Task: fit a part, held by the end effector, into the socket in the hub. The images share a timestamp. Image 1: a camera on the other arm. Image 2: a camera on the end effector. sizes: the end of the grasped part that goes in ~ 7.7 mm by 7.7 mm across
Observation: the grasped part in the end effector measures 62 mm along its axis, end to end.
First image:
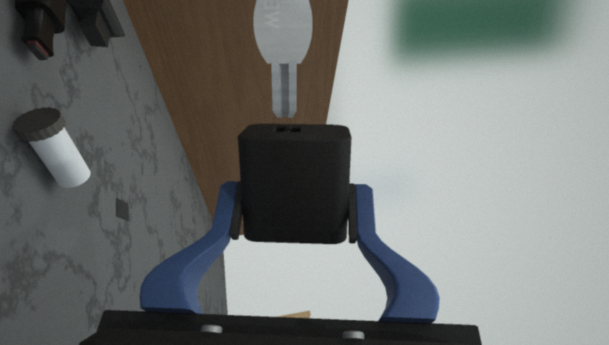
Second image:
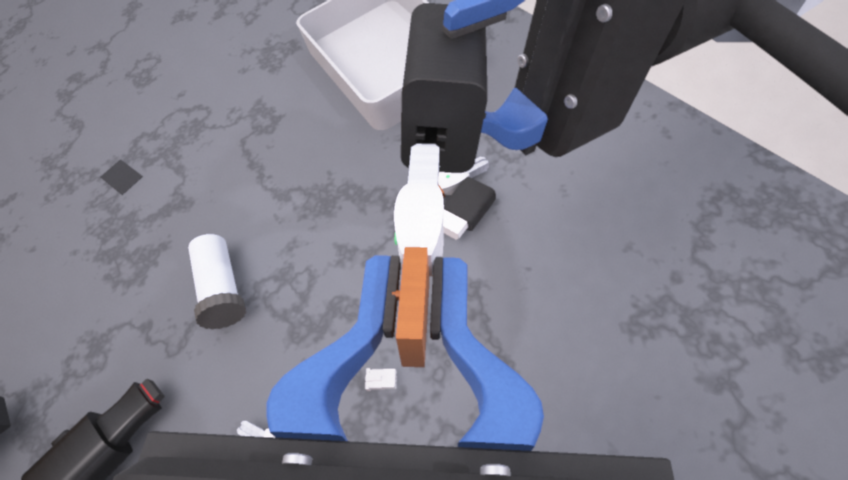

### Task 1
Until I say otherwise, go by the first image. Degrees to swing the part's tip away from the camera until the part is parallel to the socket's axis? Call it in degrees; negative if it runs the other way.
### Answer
0

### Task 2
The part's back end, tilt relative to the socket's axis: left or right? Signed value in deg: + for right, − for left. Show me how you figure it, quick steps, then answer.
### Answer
Tip at (285, 115)
30 mm back along its center line: (283, 18)
If it were straight, that would be at (283, 18)
The difference has a component of 0.0 px left
At about 3.26 px/mm, that's 0.0 / 3.26 = 0.0 mm
Its back end leans asin(0.0 / 30) = 0° that way
Final answer: 0

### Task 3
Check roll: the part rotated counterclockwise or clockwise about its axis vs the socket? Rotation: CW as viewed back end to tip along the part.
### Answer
Counterclockwise

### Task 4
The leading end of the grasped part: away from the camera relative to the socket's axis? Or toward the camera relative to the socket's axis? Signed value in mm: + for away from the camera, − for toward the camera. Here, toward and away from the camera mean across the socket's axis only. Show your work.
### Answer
The first image: tip at (285, 115), socket at (287, 129)
The second image: tip at (426, 150), socket at (430, 138)
Let g be the gap along the axis, d the offset away from the first image's camera, and s the offset to the right in the first image
s ≈ -0.8 mm
In the first image it looks 4.4 mm out along the axis: 0.98 g + 0.21 d = 4.4
In the second image it looks -1.1 mm across the axis (right is positive): -1.0 d - 0.09 s = -1.1
Solving: g = 4.2 mm, d = 1.2 mm
Final answer: 1.2

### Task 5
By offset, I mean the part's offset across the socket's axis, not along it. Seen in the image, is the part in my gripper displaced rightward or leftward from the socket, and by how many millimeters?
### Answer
Leftward, 0.8 mm

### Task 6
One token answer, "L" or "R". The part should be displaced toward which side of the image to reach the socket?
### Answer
R
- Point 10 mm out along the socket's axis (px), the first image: (287, 98)
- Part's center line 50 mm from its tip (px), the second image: (414, 306)
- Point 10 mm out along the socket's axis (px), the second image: (429, 163)
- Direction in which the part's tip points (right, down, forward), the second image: [0.06, -0.83, 0.56]
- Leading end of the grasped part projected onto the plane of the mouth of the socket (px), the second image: (426, 140)
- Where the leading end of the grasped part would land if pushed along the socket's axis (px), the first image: (285, 128)

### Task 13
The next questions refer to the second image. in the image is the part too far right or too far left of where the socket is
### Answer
too far left

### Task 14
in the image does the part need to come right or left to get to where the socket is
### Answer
right
